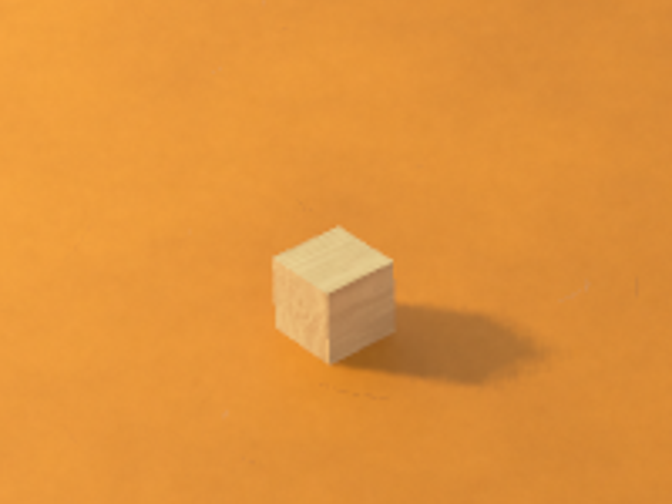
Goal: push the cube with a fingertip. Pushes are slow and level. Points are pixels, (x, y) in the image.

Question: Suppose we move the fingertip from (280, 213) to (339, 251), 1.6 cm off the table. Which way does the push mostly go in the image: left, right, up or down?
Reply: right

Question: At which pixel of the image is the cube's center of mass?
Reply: (334, 295)

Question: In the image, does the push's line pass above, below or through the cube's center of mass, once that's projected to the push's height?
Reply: Above it

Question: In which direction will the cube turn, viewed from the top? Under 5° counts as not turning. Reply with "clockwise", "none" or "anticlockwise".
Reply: clockwise
